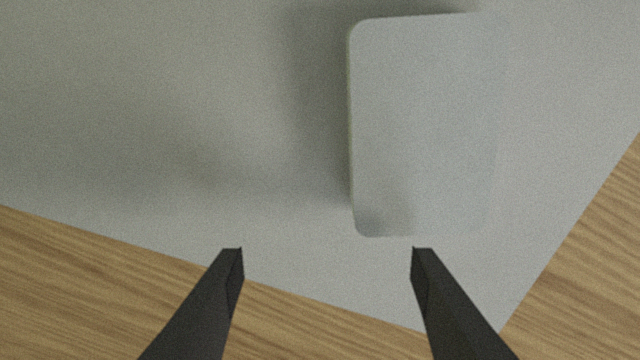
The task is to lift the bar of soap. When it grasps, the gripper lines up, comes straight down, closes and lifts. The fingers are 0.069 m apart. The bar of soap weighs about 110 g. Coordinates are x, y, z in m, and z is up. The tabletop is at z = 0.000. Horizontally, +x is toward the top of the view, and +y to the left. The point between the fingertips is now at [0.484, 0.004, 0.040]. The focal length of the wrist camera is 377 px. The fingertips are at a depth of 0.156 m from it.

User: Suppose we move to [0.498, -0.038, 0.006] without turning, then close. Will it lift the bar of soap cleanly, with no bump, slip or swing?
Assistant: Yes

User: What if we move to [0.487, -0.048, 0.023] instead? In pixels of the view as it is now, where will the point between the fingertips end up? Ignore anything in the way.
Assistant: [442, 235]
